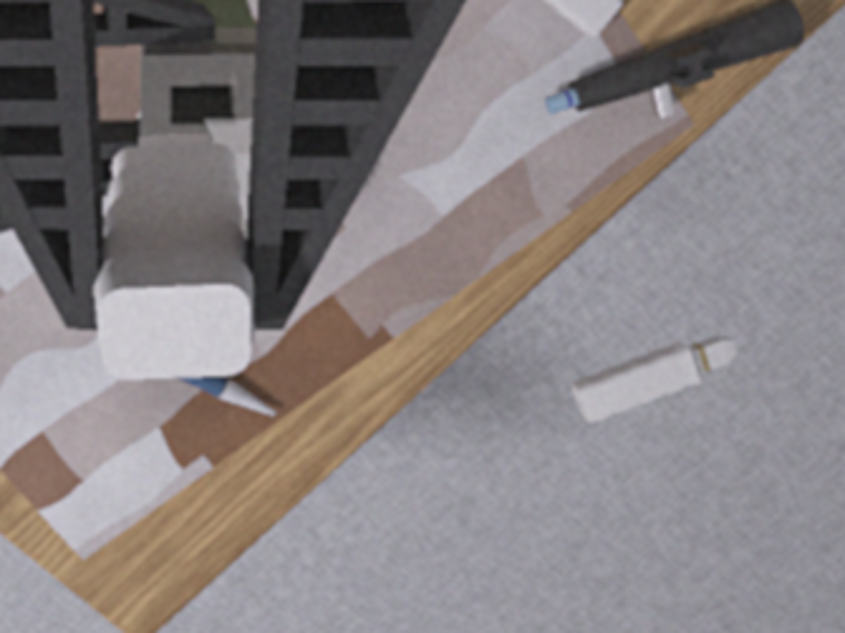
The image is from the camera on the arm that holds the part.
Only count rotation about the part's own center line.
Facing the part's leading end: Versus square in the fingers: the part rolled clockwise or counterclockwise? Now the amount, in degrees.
3.1 degrees clockwise
